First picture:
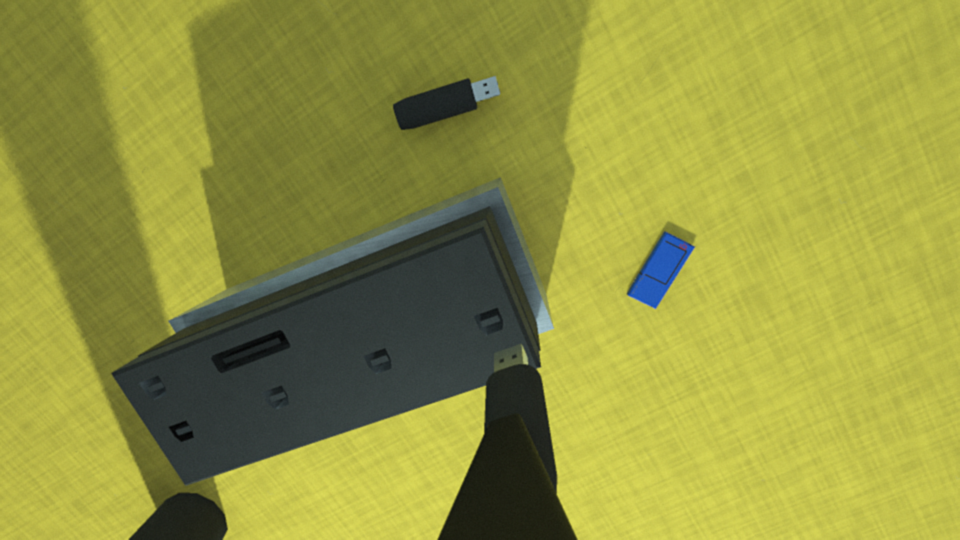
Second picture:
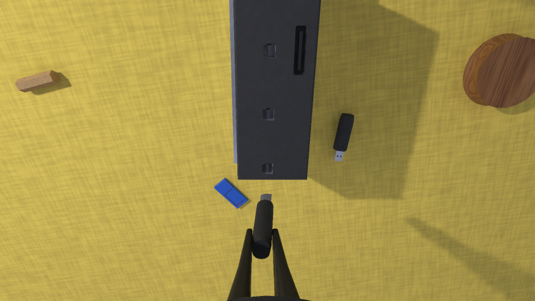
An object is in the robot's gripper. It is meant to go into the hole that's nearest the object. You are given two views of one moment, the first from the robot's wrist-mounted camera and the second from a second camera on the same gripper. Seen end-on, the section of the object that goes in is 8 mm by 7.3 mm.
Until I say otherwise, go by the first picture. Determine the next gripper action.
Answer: Swing the object's back end 4 deg closer to the camera, pivoting on its tip. Shift the object 7 mm left and 2 mm farther from the camera. Then guide it straight in.
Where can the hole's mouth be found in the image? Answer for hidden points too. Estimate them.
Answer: [489, 322]
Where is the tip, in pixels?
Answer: [512, 358]
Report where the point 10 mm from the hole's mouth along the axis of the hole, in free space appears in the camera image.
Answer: [488, 334]
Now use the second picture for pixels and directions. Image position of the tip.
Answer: [266, 198]
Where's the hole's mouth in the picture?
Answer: [267, 168]
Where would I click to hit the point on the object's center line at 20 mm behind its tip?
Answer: [264, 216]
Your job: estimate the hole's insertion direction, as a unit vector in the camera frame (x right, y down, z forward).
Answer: [-0.04, -0.40, 0.92]
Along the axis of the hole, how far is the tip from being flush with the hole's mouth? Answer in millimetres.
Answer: 30 mm
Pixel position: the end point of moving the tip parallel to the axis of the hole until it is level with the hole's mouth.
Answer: [265, 177]
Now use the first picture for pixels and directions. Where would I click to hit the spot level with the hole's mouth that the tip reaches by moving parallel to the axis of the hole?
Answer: [512, 318]
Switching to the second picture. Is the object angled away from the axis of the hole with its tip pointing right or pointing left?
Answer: Right
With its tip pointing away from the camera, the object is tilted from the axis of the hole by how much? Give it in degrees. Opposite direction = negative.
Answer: 0
